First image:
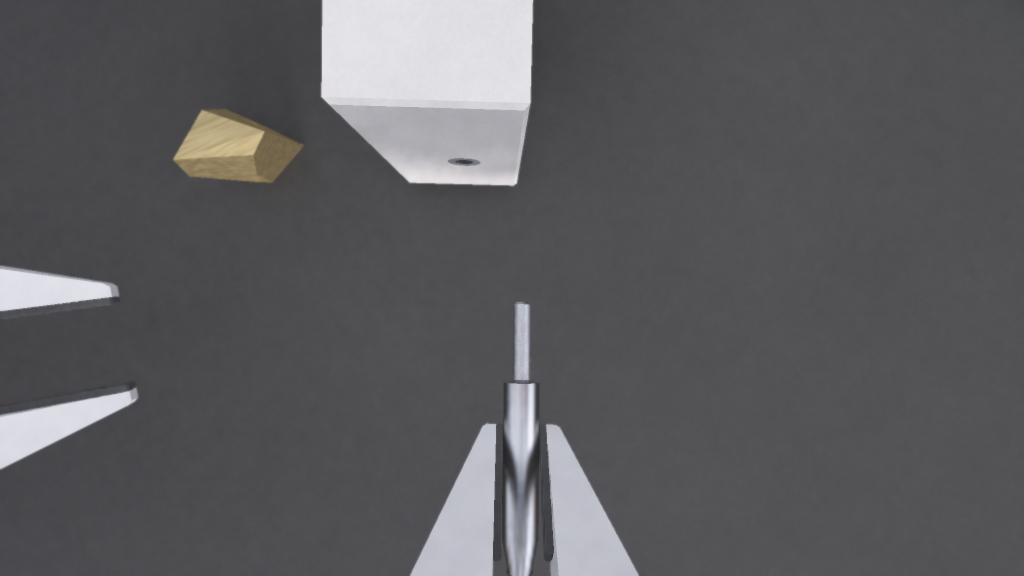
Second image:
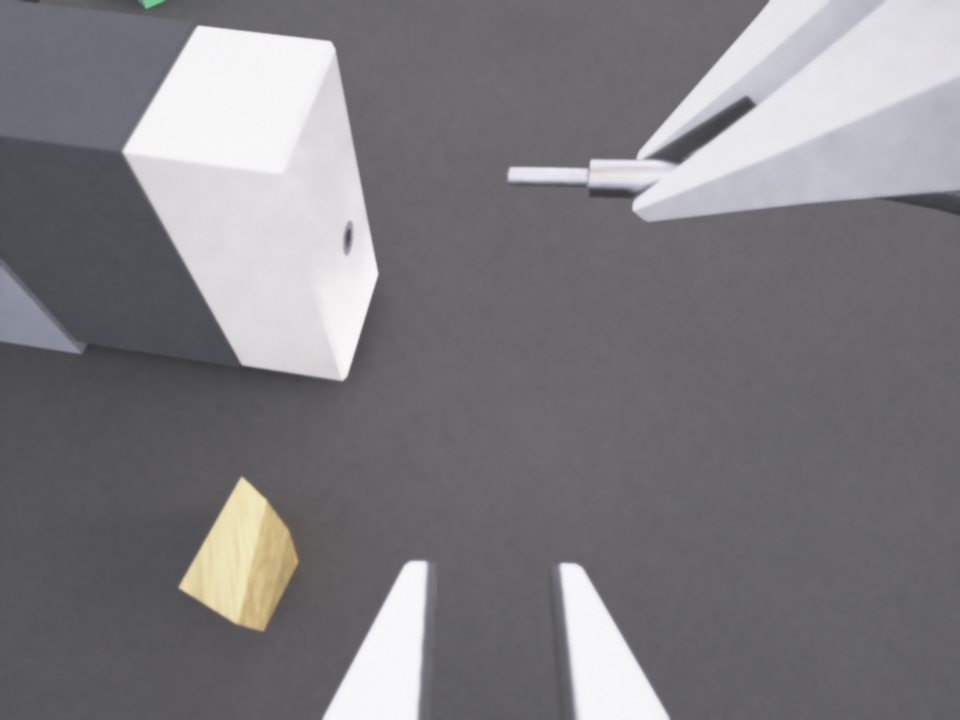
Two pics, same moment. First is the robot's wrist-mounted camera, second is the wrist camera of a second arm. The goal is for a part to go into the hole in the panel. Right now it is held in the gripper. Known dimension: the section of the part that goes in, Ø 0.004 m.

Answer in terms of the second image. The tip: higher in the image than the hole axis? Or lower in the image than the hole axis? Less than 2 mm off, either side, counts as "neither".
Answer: higher
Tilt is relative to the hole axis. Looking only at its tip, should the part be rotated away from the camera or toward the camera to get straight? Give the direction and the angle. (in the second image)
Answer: Toward the camera, 6°
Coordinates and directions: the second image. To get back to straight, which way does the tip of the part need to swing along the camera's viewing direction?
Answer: Toward the camera
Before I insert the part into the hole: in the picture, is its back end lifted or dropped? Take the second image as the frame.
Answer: Lifted
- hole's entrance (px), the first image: [464, 161]
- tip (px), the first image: [522, 302]
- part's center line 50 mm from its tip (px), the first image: [520, 531]
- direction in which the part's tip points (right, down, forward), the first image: [0.01, -0.99, 0.10]
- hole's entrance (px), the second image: [348, 238]
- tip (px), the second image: [507, 176]
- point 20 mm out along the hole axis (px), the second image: [435, 250]
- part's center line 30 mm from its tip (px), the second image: [647, 179]
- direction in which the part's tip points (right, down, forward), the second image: [-0.98, -0.07, 0.19]
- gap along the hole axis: 33.8 mm
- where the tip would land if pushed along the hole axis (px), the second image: [358, 156]
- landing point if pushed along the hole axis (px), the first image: [526, 152]
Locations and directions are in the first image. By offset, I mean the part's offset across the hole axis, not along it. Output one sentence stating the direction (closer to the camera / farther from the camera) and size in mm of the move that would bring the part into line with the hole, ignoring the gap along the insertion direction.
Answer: Move it 10.9 mm farther from the camera.
